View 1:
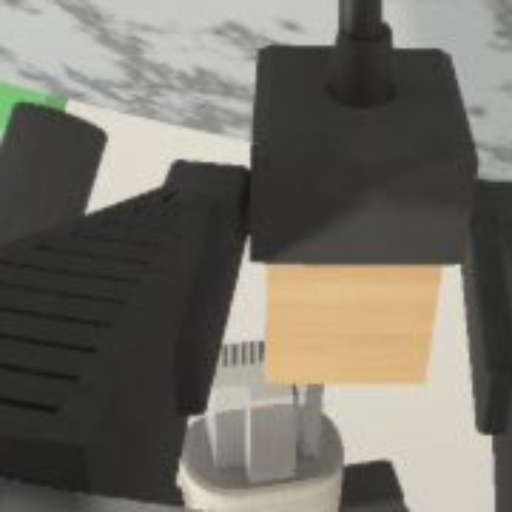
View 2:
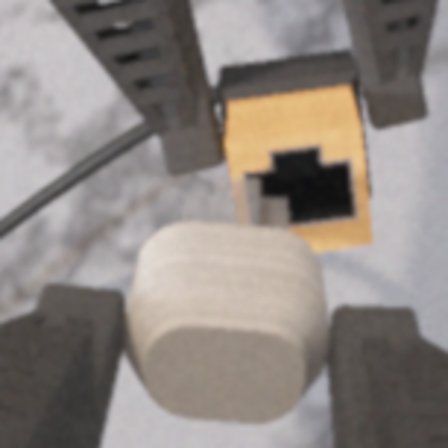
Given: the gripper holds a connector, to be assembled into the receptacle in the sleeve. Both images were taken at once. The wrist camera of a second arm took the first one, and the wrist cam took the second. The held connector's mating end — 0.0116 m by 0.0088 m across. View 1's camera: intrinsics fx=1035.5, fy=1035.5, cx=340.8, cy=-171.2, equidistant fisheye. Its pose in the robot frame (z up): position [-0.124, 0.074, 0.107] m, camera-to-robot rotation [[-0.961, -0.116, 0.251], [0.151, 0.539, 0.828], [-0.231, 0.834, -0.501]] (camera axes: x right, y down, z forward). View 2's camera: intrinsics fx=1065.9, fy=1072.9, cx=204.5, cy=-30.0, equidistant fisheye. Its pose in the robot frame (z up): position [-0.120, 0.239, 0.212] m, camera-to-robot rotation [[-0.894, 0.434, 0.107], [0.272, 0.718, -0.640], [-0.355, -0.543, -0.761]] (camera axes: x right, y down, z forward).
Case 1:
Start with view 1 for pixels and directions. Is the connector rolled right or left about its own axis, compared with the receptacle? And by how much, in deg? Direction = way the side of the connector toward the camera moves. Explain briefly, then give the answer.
Across its tip, its midline runs from (208, 365) to (317, 352)
Matched to the receptacle, that would run from (208, 357) to (318, 360)
So it's rolled about 13° right
Answer: right, 13°
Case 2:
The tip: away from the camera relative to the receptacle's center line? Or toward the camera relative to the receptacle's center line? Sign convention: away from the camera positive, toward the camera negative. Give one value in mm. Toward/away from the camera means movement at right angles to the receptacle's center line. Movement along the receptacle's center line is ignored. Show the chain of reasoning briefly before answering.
View 1: tip at (263, 359), receptacle at (341, 332)
View 2: tip at (232, 221), receptacle at (301, 195)
Let g be the gap along the axis, d the offset away from view 1's camera, and s the offset to the right in view 1
s ≈ -8.0 mm
In view 1 it looks 3.7 mm out along the axis: 0.71 g - 0.7 d - 0.04 s = 3.7
In view 2 it looks 2.0 mm out along the axis: 0.39 g + 0.92 d - 0.06 s = 2.0
Solving: g = 4.5 mm, d = -0.3 mm
Answer: -0.3
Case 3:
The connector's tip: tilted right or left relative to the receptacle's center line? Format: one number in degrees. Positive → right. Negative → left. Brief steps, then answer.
Tip at (263, 359)
20 mm back along its center line: (261, 470)
If it were straight, that would be at (261, 470)
The difference has a component of 0.0 px left
At about 8.58 px/mm, that's 0.0 / 8.58 = 0.0 mm
Its back end leans asin(0.0 / 20) = 0° that way
Answer: 0
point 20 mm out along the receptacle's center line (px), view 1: (332, 449)
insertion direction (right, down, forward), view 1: [0.05, -0.96, -0.29]
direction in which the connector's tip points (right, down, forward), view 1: [0.05, -0.96, -0.29]
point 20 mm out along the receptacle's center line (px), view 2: (309, 272)
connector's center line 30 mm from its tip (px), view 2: (225, 359)
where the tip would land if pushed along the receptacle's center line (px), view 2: (233, 205)
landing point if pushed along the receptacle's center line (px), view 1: (264, 329)
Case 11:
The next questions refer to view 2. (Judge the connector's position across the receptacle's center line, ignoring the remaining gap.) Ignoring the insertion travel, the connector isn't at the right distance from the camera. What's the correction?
Bring it closer to the camera.
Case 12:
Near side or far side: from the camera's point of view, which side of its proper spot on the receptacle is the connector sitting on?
Far side
